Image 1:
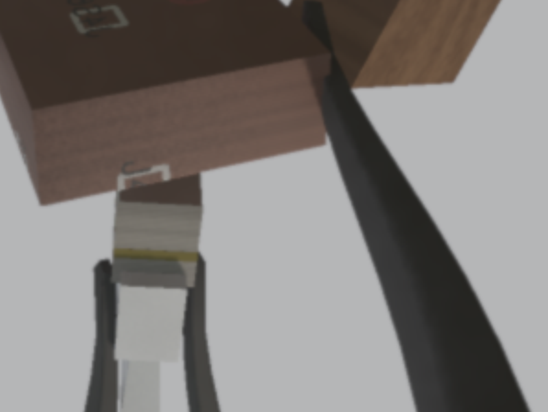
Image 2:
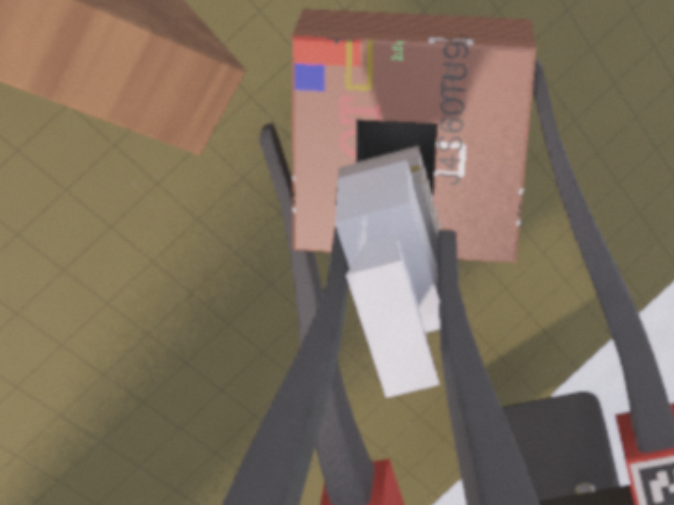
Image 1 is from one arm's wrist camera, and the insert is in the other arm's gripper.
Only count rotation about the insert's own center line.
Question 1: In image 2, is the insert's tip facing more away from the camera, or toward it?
Away
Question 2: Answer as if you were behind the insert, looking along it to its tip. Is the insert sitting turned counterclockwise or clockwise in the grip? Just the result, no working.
Counterclockwise
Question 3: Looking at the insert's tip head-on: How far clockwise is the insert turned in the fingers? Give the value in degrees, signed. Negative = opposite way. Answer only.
17.6
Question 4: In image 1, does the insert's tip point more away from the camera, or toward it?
Toward
